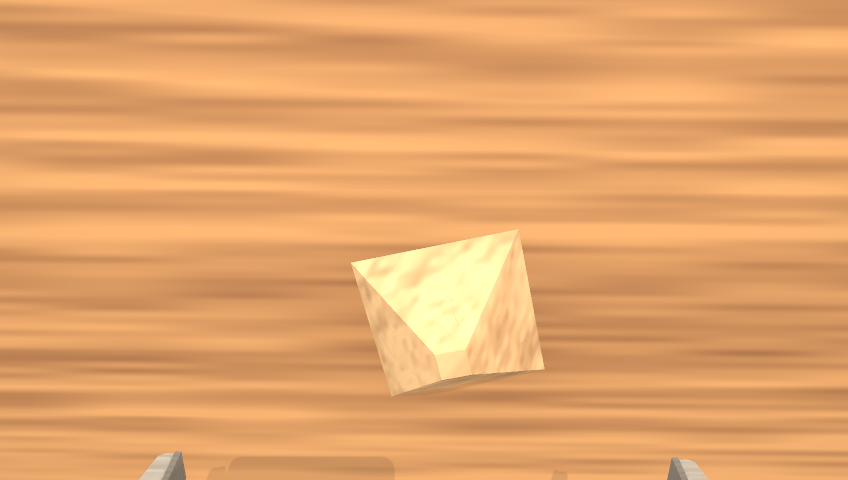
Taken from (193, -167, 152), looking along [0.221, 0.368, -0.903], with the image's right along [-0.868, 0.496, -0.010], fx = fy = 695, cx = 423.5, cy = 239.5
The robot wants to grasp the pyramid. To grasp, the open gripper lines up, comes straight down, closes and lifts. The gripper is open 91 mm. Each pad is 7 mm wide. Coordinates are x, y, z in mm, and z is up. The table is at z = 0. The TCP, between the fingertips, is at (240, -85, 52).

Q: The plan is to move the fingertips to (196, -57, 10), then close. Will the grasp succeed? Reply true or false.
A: false
